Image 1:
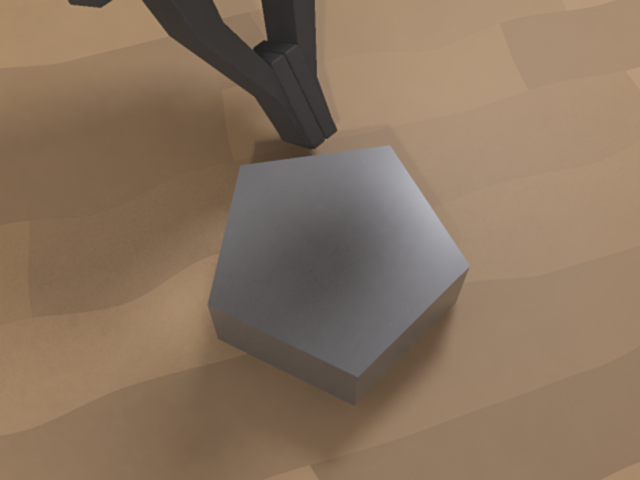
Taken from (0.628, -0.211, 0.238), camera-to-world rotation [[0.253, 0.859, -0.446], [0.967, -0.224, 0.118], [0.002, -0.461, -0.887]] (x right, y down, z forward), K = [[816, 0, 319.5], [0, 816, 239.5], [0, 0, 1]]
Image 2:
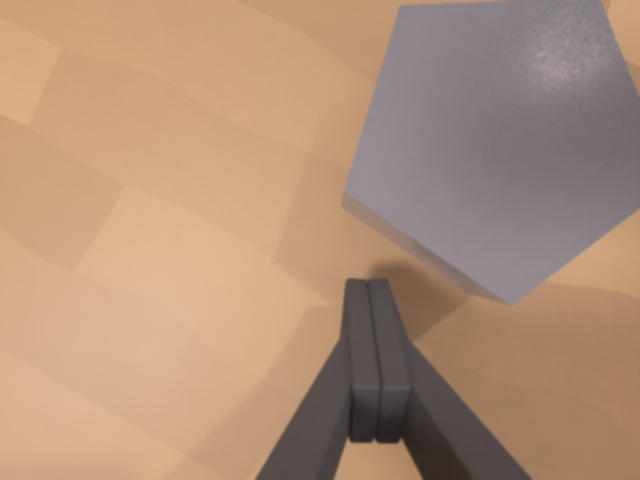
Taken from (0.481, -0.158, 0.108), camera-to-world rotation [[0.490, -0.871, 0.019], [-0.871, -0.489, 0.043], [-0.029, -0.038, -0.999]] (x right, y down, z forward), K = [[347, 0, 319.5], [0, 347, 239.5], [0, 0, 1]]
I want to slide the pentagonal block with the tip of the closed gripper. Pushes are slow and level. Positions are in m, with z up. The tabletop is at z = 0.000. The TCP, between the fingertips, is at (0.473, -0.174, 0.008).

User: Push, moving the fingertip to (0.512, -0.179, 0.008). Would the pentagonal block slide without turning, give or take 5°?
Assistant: Yes.

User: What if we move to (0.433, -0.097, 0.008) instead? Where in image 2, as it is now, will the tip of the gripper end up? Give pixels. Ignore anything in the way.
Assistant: (67, 295)
